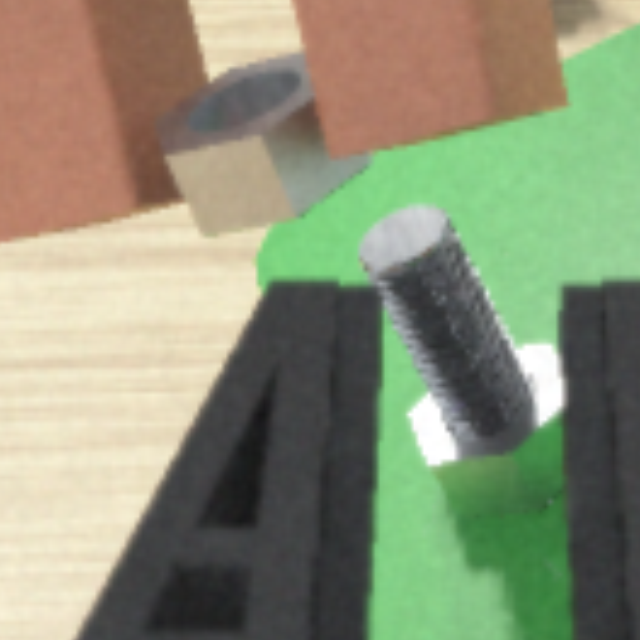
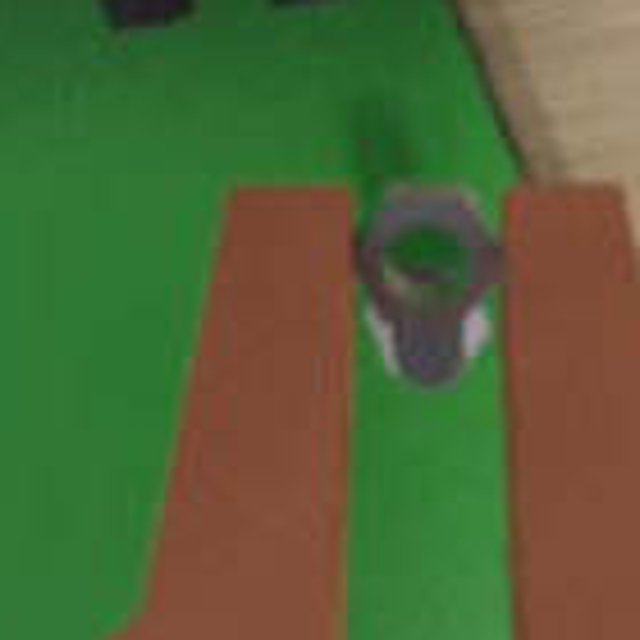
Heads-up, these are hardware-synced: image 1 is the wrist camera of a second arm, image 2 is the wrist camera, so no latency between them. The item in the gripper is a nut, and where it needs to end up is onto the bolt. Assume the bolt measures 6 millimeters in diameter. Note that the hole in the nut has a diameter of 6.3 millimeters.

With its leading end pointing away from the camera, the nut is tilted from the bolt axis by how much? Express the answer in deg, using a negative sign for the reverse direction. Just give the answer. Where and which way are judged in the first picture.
-7.8
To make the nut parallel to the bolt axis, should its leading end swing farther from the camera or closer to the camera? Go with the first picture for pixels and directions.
Farther
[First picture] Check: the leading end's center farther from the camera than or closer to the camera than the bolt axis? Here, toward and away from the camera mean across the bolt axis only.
Closer
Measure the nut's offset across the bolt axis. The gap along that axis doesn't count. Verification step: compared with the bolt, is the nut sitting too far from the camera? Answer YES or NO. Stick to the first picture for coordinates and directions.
NO
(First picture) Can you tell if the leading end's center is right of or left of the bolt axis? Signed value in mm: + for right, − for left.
-4.5
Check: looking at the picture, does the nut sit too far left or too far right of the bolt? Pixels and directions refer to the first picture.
Too far left
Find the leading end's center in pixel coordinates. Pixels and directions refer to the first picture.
(281, 185)
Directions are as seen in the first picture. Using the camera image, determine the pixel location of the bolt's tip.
(401, 235)
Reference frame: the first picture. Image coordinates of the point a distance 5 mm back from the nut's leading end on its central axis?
(244, 102)
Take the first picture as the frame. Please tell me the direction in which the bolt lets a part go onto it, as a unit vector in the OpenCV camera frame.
[0.39, 0.73, 0.56]
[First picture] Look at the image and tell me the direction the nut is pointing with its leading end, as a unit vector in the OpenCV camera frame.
[0.36, 0.82, 0.44]
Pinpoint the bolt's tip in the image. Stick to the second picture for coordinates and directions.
(429, 355)
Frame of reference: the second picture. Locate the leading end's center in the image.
(425, 242)
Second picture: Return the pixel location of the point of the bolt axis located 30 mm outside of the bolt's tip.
(433, 452)
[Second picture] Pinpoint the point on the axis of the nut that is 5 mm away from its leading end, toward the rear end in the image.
(425, 263)
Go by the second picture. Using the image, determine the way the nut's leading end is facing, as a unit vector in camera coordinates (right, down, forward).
[0.00, -0.25, 0.97]
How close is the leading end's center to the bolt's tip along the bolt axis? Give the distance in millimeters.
12.5 mm
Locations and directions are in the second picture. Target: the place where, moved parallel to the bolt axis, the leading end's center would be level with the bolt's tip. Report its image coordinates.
(424, 219)
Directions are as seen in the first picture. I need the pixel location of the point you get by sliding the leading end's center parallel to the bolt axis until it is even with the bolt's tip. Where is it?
(377, 360)
